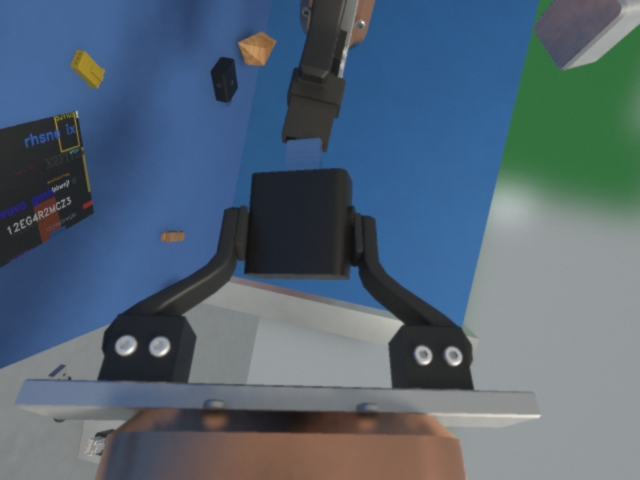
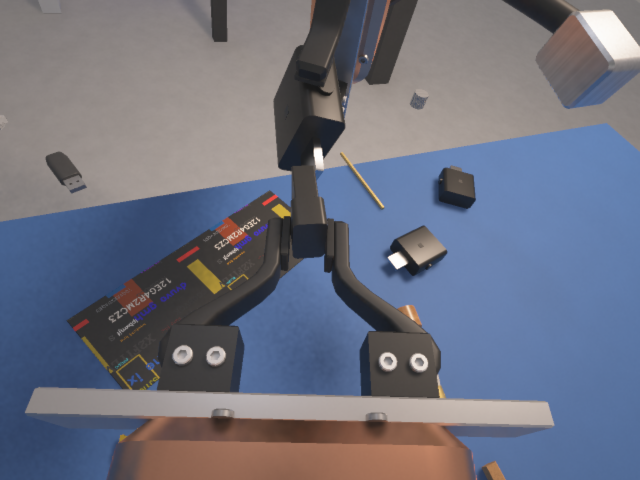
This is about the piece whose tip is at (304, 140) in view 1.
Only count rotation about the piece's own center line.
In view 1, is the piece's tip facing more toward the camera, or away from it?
away
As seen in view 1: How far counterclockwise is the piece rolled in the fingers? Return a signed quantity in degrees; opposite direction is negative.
19
